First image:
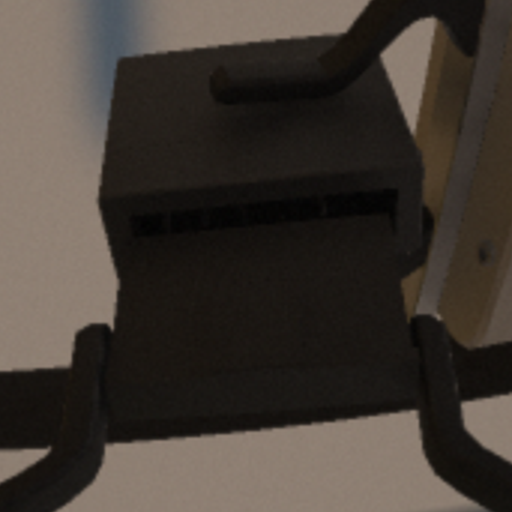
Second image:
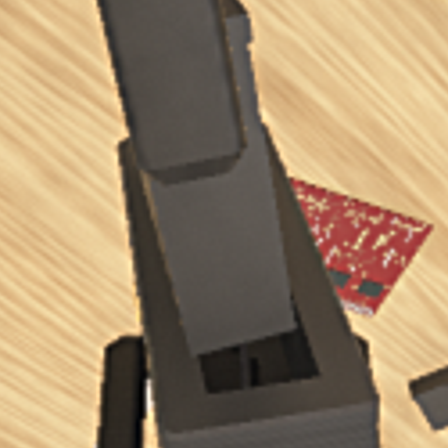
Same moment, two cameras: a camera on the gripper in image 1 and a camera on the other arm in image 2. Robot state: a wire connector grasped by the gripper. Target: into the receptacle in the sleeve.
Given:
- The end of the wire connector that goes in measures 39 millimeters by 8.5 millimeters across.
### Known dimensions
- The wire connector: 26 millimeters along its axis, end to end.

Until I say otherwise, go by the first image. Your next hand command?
Tilt the wire connector's tail end 3° to the right and 6° nearer to the camera, pivoting on its leading end. Turn it 2° clockwise, as seen from its tail end. Move the wire connector 0.0014 m to the right and 0.0019 m nearer to the camera. Then slide it straight in.

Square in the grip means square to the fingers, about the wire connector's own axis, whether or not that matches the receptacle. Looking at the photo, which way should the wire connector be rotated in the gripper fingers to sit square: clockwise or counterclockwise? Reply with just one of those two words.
clockwise

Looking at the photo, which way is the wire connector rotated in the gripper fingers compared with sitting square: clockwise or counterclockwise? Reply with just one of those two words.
counterclockwise

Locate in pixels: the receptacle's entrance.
(265, 226)

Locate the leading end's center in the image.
(258, 244)

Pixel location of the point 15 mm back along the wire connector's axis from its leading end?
(260, 324)

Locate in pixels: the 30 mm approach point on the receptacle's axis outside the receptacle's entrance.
(283, 381)

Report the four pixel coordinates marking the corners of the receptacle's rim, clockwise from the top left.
(128, 216), (397, 187), (396, 235), (139, 263)

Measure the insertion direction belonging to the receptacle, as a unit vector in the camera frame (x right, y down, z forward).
[-0.05, -0.66, 0.75]

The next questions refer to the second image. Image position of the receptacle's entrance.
(224, 244)

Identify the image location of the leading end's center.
(200, 224)

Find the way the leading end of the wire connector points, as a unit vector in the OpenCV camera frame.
[0.18, 0.82, 0.54]

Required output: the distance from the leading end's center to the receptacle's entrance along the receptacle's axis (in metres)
0.0017

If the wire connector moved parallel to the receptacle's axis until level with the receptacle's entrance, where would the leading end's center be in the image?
(202, 239)

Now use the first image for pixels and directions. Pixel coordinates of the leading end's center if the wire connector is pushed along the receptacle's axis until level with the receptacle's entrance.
(257, 236)

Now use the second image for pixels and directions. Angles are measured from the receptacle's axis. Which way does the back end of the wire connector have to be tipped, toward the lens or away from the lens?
Toward the lens

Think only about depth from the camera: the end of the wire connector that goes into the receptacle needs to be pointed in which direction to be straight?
Away from the camera
